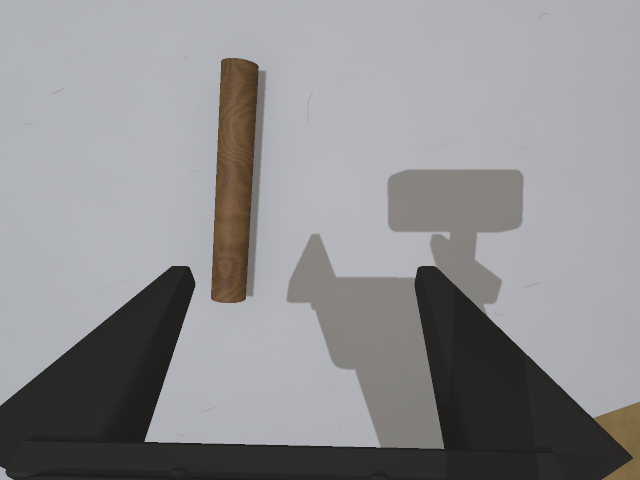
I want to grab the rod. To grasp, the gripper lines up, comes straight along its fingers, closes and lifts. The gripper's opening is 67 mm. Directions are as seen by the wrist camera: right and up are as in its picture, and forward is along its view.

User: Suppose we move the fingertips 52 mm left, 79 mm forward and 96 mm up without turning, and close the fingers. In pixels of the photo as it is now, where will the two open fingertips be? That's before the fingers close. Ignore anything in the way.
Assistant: (144, 74) and (274, 72)

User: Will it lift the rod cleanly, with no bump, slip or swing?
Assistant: No

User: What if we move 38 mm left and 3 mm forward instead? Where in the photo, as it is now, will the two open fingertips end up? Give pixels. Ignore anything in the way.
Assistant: (74, 273) and (288, 274)

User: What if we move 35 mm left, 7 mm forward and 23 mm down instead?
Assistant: (90, 342) and (297, 345)

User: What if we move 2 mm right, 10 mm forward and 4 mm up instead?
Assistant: (210, 261) and (415, 261)

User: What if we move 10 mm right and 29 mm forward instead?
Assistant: (245, 267) and (423, 268)

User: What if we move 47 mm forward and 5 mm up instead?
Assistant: (230, 252) and (387, 252)

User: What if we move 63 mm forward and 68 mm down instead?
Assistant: (238, 406) and (381, 409)

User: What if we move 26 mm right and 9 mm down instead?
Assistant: (279, 303) and (504, 305)

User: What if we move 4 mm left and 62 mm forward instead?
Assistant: (229, 262) and (373, 262)
